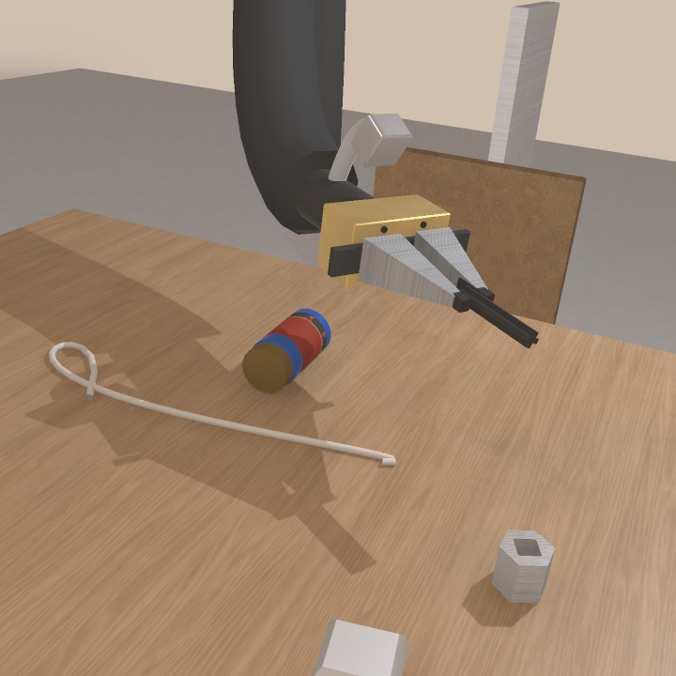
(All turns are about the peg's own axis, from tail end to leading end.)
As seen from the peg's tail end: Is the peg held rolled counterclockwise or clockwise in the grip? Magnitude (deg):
Counterclockwise, 24°
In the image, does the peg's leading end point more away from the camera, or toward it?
Toward
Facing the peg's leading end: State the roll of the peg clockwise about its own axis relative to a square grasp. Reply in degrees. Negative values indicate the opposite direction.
+24
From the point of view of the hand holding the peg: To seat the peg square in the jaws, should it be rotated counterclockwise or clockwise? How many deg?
Clockwise, 24°
